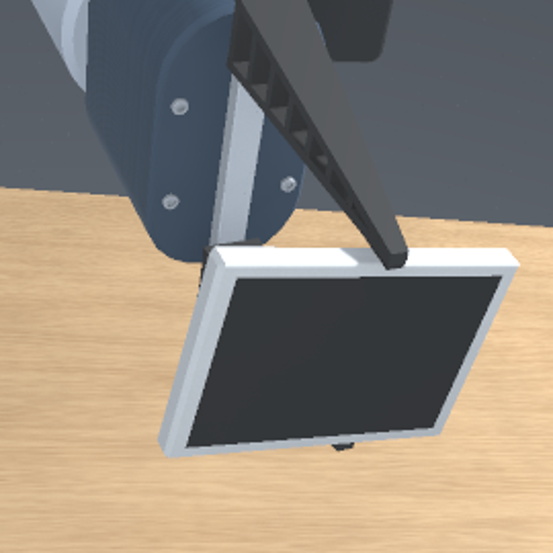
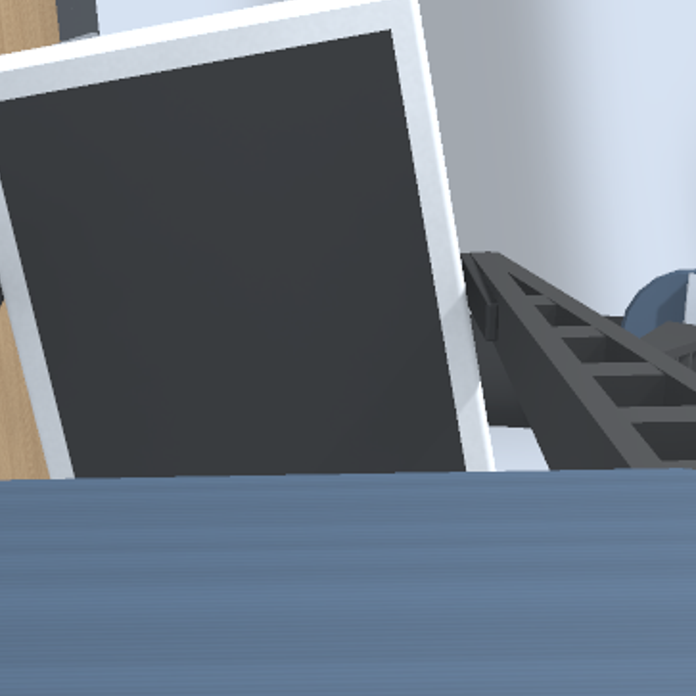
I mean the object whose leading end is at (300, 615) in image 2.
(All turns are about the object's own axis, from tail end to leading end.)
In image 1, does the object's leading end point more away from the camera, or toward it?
toward
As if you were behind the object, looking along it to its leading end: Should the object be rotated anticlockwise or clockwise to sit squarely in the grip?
anticlockwise
